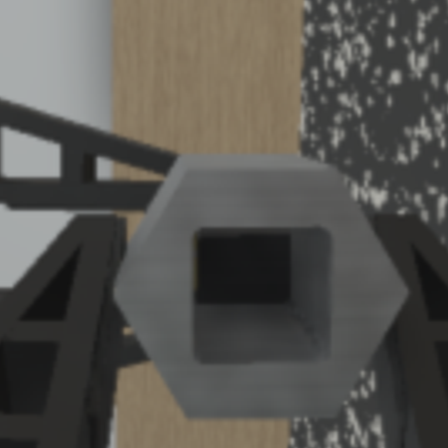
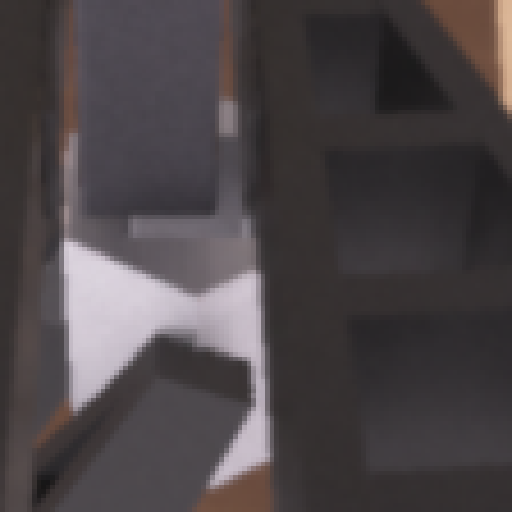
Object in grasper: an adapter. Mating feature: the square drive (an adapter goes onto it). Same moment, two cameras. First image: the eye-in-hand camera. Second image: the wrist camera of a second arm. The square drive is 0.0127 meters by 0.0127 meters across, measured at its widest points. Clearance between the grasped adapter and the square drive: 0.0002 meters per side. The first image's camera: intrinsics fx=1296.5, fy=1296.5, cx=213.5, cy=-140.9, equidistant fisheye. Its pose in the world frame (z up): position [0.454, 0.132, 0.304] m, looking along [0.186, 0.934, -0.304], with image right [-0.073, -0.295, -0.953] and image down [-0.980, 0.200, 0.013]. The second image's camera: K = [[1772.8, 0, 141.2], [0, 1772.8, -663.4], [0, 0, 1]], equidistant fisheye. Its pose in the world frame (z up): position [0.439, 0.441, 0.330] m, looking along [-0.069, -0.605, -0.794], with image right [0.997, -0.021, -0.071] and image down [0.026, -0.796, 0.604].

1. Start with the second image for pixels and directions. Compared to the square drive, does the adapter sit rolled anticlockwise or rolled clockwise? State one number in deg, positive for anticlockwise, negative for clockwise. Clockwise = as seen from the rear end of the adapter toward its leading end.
0
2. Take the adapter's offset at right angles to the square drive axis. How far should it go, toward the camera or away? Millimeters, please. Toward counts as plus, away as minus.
-1.4 mm
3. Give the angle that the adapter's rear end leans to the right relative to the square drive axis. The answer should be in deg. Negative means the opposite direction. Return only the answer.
0
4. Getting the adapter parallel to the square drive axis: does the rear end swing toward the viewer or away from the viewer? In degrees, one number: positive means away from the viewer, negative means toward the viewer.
-2
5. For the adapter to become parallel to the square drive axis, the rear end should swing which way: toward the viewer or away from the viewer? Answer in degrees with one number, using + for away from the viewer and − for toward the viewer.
-2
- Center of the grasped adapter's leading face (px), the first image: [237, 252]
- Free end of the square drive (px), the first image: [249, 285]
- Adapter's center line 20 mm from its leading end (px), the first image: [249, 272]
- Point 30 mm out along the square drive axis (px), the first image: [261, 326]
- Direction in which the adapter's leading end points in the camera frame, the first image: [-0.04, 0.19, 0.98]
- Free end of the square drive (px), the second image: [147, 169]
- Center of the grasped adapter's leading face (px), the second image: [193, 185]
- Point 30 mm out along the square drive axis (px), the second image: [147, 350]
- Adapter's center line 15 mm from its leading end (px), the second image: [190, 277]
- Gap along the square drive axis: 0.8 mm
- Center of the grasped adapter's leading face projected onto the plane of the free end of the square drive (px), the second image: [193, 180]
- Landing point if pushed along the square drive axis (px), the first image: [237, 251]
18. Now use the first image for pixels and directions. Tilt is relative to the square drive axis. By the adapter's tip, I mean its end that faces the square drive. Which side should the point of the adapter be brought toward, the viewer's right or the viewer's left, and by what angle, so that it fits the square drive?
The viewer's right, 2°
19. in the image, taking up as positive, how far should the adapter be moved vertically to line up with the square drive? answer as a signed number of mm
-4.3 mm
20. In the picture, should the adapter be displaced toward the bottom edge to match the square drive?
Yes
